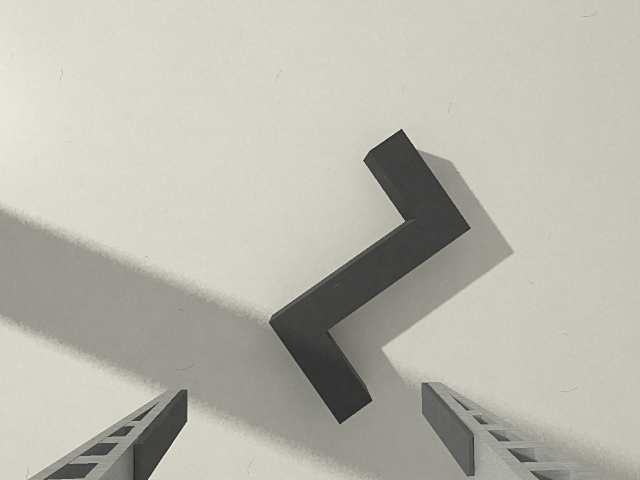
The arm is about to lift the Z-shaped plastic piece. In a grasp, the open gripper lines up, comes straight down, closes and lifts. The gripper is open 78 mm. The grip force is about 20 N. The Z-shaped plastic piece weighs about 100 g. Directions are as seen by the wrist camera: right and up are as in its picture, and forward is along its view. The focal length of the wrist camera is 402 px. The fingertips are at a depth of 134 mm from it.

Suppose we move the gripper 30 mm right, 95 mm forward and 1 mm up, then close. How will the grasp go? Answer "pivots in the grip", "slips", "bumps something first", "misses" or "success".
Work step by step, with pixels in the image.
Open fingertips: (295, 333) and (431, 330)
Their height above the table: 15 mm
Way in: a finger hits the Z-shaped plastic piece at (292, 346).
Answer: bumps something first

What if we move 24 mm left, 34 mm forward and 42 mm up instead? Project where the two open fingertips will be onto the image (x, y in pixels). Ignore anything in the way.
(157, 270) and (344, 267)

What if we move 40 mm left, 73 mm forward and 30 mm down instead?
(157, 405) and (309, 400)

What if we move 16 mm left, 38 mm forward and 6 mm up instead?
(180, 354) and (363, 350)

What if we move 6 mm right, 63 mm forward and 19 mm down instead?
(241, 390) and (400, 385)

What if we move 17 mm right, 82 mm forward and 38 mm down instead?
(269, 413) and (414, 409)

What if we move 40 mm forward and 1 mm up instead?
(218, 364) and (398, 359)
